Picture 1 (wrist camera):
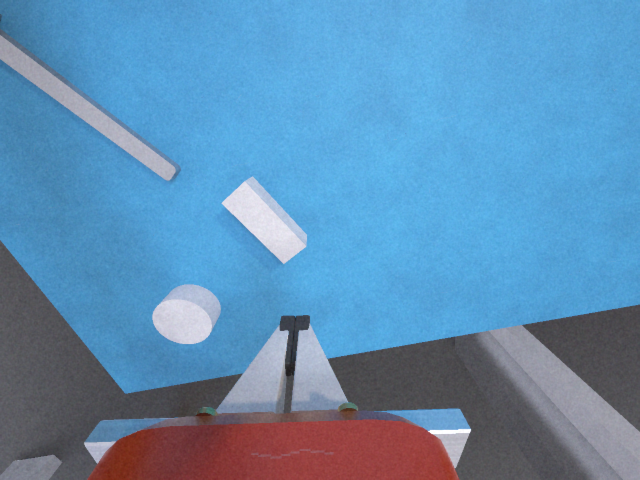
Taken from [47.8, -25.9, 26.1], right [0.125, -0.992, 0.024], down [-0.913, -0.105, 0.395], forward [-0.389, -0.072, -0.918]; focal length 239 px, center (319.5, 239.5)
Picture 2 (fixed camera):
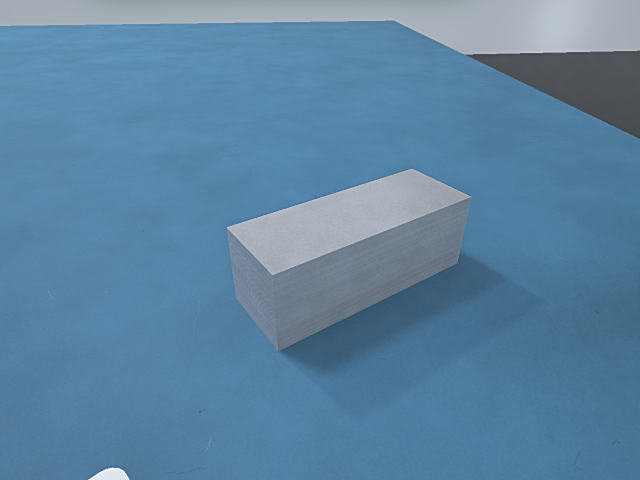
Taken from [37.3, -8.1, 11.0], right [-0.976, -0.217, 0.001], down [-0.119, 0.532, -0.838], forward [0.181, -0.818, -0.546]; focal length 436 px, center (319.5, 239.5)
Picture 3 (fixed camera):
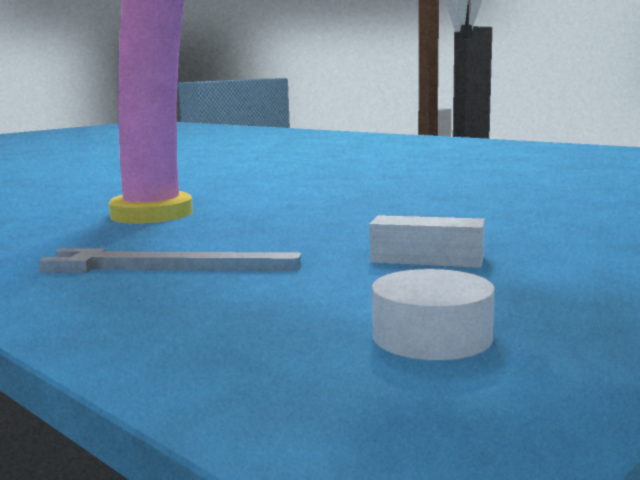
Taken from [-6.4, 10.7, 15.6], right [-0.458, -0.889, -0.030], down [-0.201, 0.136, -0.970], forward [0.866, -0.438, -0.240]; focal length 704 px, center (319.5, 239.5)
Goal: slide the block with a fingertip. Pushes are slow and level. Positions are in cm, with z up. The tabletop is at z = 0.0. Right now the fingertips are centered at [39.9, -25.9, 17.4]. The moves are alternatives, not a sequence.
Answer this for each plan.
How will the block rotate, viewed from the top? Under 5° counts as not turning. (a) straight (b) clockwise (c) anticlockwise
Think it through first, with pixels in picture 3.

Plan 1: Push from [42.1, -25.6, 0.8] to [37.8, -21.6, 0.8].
Center of mass: [427, 240]
Path: [440, 236] to [431, 254]
Looking along the push, its line passes 0.5 cm left of the center of mass.
Pushing on the left turns it clockwise.
Answer: b

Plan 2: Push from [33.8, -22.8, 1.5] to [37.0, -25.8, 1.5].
Center of mass: [427, 240]
Path: [477, 254] to [480, 240]
Looking along the push, its line passes 4.1 cm right of the center of mass.
Pushing on the right turns it counterclockwise.
Answer: c
